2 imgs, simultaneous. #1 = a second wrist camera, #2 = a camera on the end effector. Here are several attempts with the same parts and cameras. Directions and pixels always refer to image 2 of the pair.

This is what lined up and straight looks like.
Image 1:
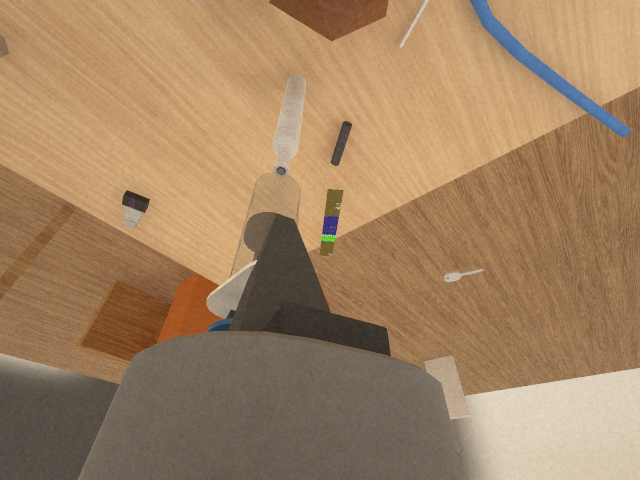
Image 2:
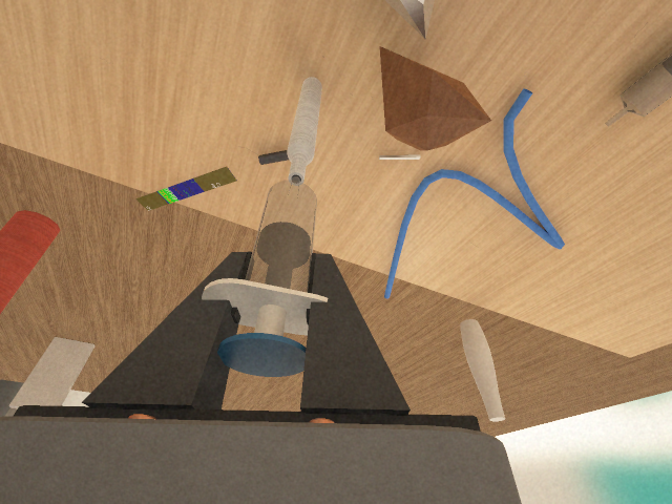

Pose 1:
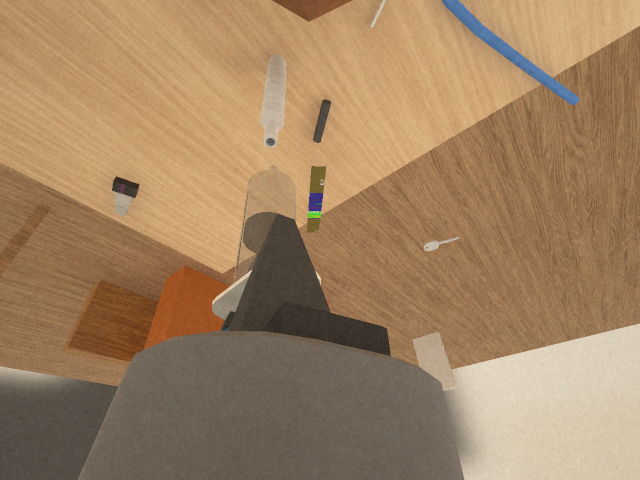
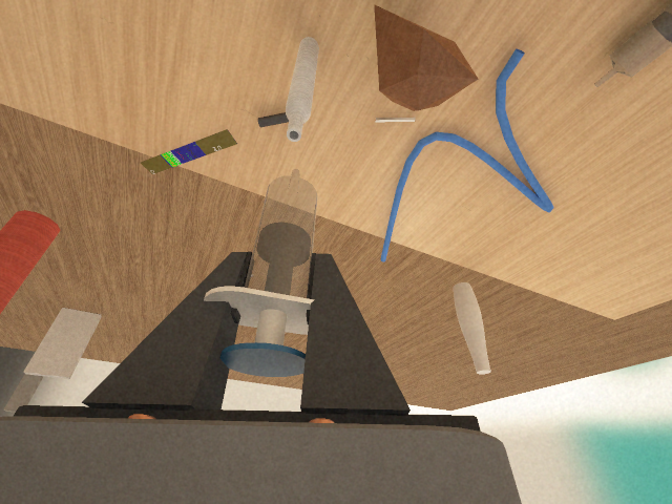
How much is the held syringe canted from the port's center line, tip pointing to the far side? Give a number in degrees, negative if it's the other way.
0
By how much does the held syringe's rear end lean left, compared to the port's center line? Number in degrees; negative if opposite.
0
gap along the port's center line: 25.9 mm

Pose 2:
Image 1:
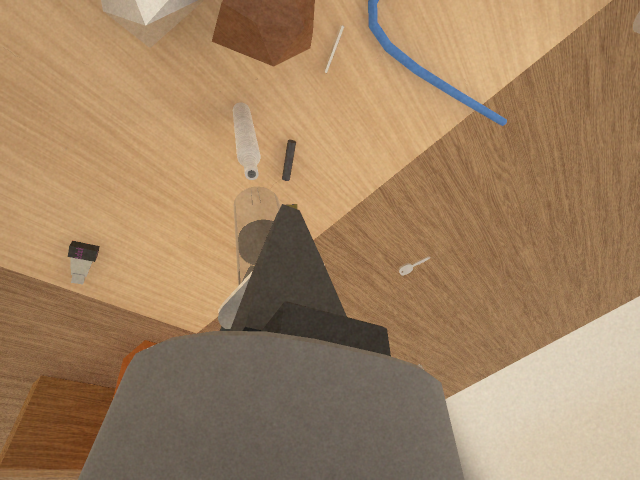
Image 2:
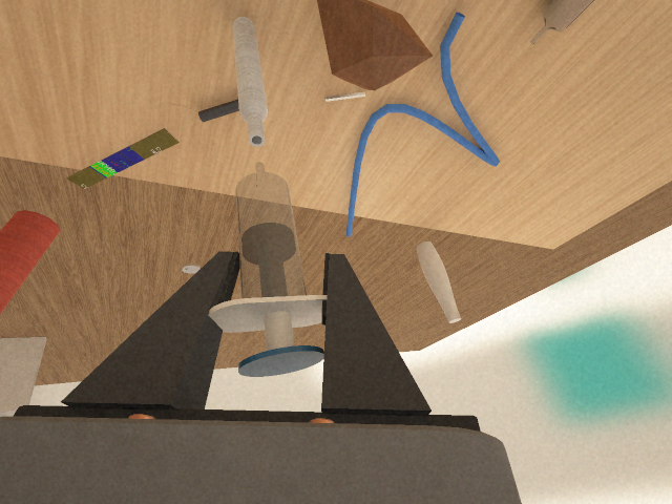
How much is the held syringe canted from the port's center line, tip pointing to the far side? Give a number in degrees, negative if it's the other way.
0
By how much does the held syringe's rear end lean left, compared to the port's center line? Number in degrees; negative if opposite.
0
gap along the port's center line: 16.0 mm

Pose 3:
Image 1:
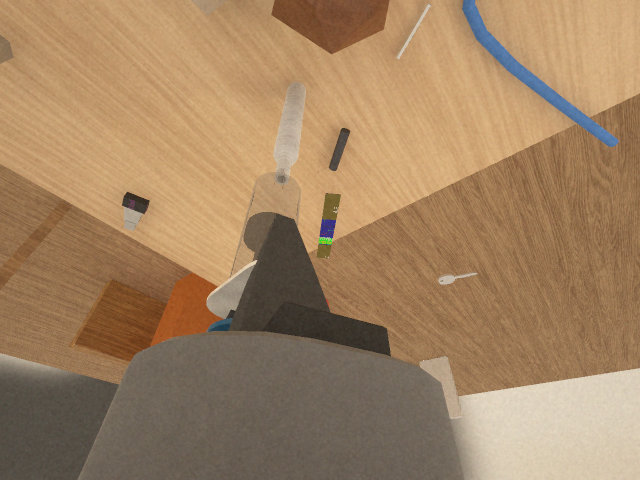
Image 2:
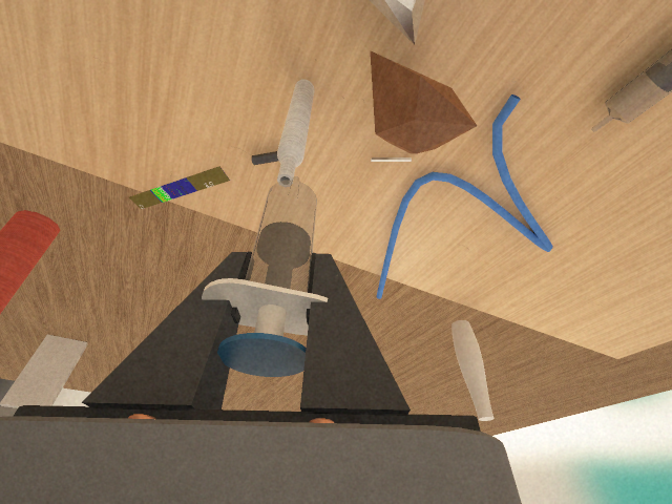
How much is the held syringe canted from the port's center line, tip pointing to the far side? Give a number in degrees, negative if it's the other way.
0
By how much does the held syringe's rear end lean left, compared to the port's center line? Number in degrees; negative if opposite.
0
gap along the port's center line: 1.8 mm

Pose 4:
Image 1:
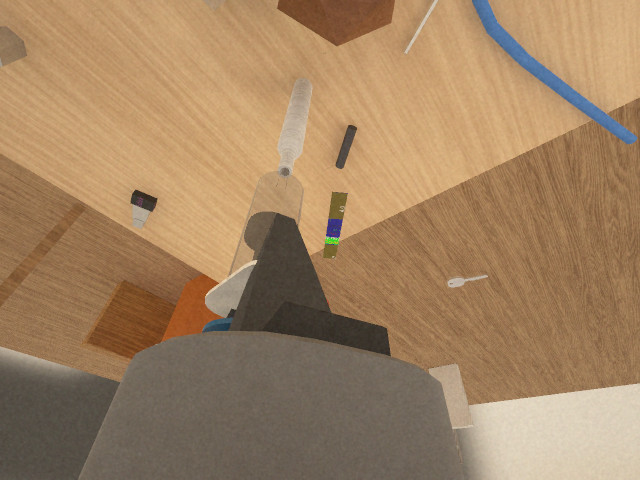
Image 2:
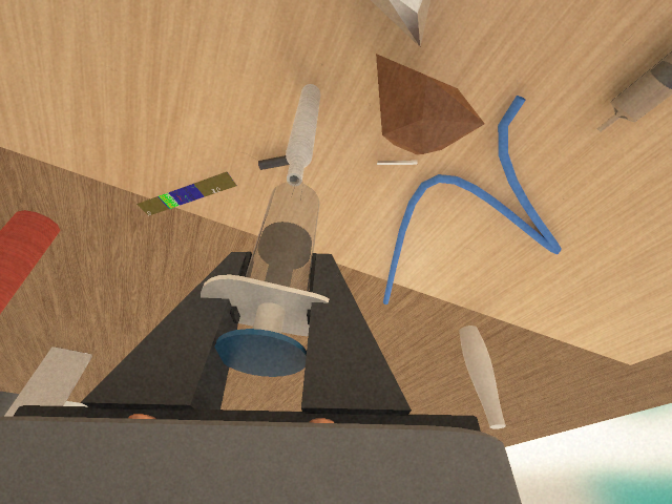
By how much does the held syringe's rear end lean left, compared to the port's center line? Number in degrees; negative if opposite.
1
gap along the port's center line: 2.6 mm

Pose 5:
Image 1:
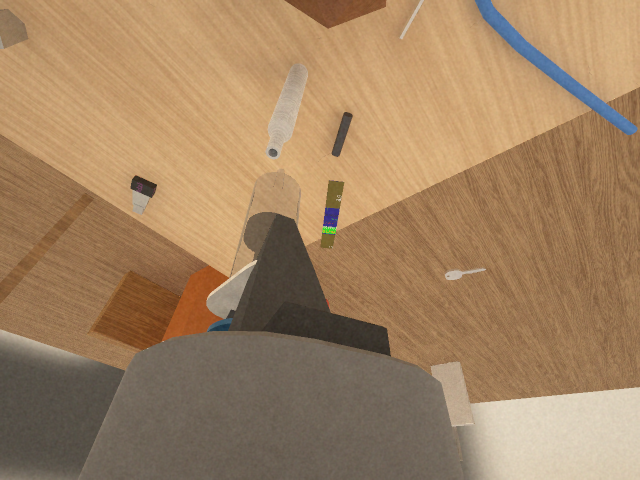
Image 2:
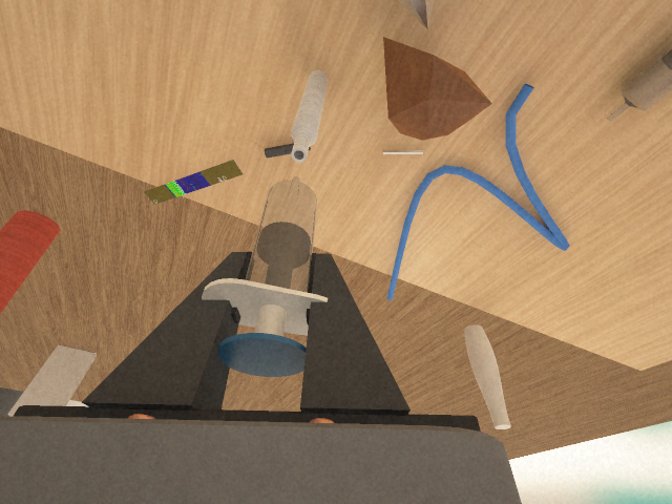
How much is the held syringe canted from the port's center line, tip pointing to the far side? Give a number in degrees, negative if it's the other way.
-2
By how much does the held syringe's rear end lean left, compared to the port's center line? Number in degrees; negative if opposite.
-2
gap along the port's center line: 10.6 mm
